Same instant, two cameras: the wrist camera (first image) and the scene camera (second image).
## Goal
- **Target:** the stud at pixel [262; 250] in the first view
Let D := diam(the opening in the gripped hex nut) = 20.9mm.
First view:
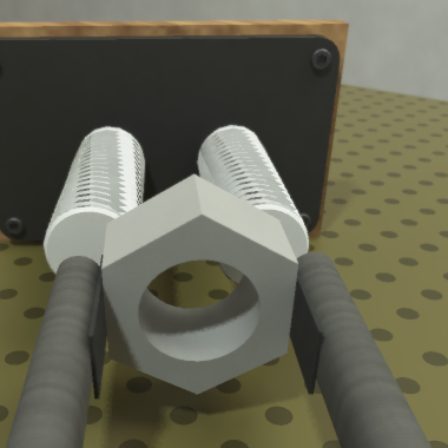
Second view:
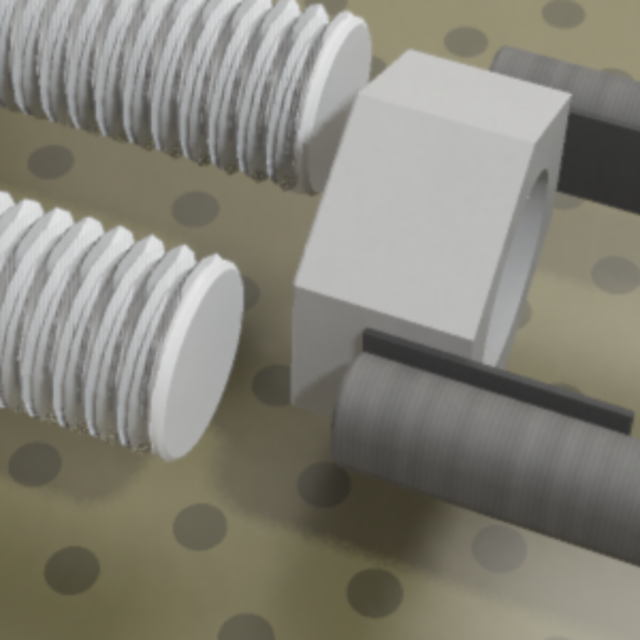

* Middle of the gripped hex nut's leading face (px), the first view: [192, 264]
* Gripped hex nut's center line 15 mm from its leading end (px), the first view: [198, 306]
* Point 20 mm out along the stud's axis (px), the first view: [280, 300]
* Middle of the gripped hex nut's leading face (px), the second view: [349, 223]
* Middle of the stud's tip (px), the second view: [340, 108]
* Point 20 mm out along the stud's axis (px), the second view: [525, 158]
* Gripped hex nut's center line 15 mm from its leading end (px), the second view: [496, 267]
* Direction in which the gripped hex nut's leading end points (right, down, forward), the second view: [-0.93, -0.26, 0.24]
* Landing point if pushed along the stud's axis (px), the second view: [287, 205]
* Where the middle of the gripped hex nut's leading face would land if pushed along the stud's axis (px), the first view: [190, 249]
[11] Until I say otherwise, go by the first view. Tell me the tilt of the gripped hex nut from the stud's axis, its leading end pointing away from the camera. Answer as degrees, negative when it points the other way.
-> -2
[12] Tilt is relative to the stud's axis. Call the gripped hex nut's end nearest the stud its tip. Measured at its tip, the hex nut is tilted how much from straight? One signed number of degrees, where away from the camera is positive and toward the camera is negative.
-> -2°
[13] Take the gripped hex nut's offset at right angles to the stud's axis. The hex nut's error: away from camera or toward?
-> Toward the camera.
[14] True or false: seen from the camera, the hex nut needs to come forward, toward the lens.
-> False
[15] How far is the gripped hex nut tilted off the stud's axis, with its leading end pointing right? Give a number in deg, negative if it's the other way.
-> 0
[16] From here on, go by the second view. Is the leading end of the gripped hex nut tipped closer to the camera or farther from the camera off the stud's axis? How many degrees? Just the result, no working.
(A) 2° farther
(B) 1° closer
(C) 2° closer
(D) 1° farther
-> C
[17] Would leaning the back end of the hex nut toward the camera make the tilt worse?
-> No
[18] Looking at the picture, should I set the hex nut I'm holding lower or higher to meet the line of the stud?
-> higher
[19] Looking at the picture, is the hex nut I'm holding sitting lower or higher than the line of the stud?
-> lower
